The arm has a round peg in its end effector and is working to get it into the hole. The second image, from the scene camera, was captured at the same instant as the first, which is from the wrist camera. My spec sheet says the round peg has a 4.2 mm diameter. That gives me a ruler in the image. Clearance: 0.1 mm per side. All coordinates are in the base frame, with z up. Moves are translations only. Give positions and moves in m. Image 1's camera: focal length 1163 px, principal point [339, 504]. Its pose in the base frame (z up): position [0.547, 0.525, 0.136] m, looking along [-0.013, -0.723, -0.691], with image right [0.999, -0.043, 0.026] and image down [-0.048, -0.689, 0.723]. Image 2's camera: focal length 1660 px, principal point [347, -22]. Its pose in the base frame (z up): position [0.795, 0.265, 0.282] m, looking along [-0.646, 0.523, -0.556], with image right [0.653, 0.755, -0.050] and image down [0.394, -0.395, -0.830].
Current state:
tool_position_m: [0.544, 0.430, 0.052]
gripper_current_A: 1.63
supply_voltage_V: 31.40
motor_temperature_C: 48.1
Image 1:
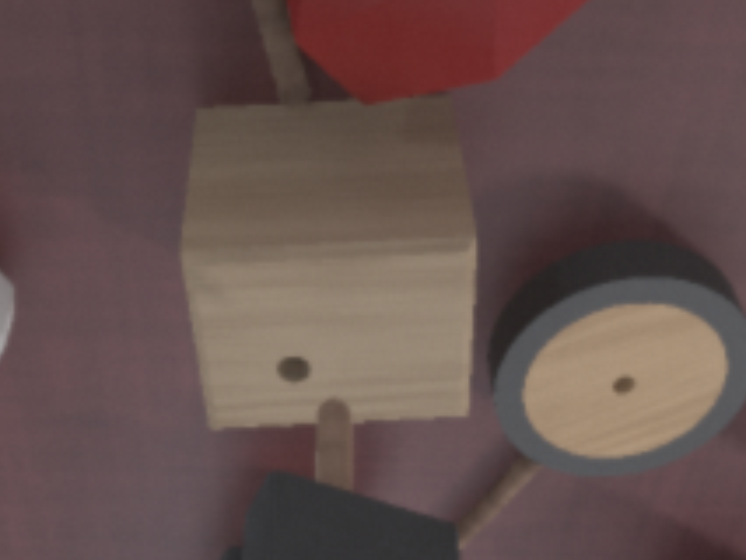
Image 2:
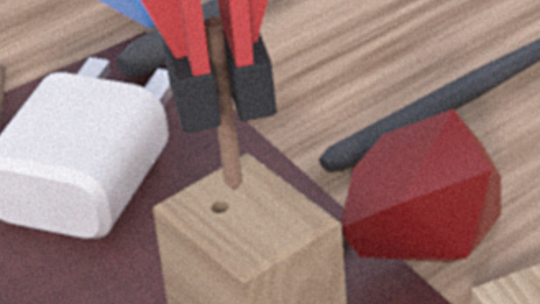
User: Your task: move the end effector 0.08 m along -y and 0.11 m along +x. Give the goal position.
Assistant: [0.654, 0.350, 0.052]
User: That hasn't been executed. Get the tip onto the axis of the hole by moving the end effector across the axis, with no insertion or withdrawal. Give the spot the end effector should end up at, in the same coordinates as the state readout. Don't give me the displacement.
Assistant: [0.539, 0.429, 0.052]
